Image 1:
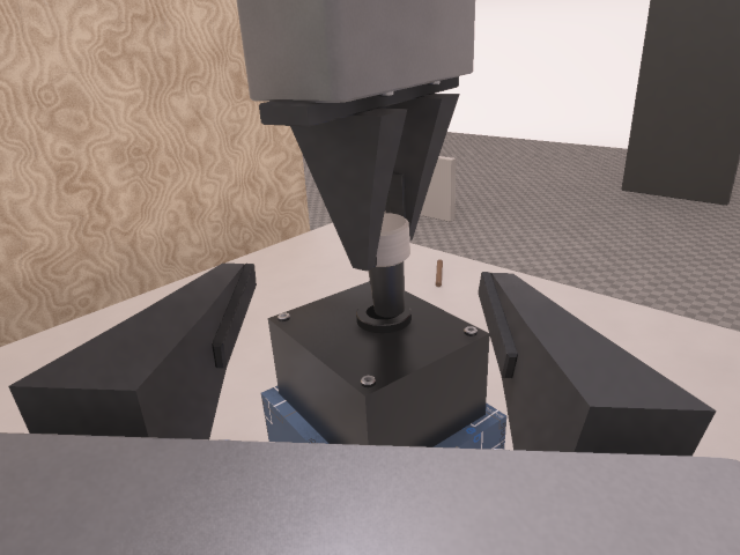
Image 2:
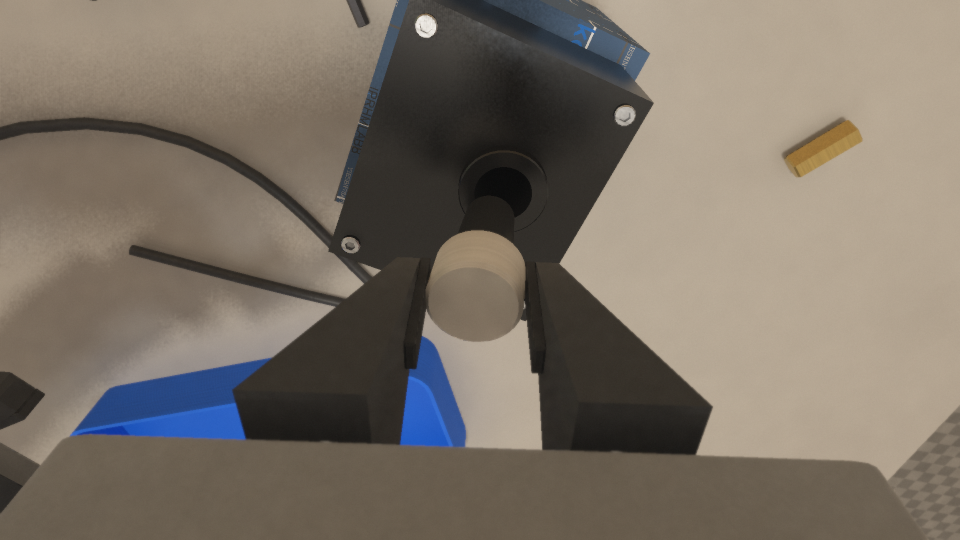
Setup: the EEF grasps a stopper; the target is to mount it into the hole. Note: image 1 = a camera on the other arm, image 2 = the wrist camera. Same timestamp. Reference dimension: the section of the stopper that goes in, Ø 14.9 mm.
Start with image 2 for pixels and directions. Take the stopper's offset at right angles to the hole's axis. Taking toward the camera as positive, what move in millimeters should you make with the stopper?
5.0 mm

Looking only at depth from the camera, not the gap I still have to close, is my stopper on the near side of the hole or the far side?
It's on the far side.

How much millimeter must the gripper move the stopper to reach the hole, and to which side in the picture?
3.7 mm to the right

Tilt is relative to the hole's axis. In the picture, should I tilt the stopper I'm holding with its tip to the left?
Yes
